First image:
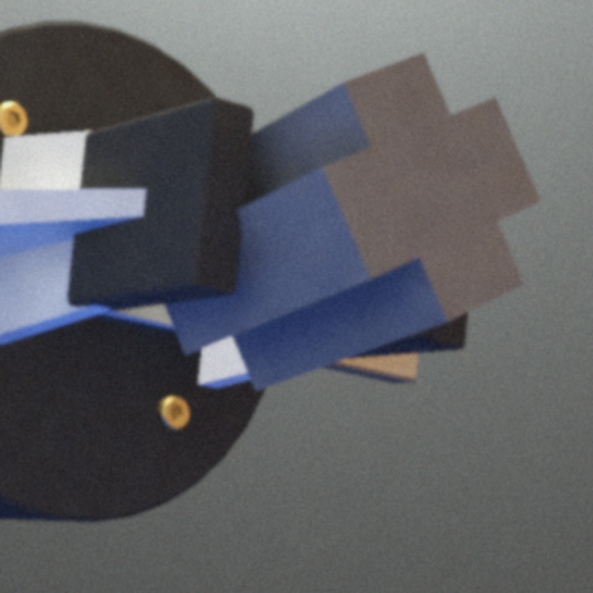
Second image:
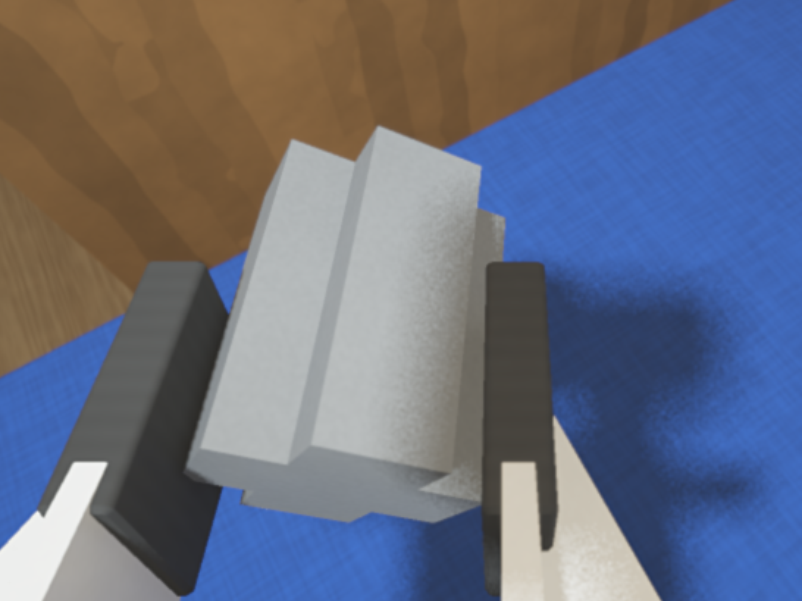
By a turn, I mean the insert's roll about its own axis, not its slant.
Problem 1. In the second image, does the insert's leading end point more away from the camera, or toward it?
Away
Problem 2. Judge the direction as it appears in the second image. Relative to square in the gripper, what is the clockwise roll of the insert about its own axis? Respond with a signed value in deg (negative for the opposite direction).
29
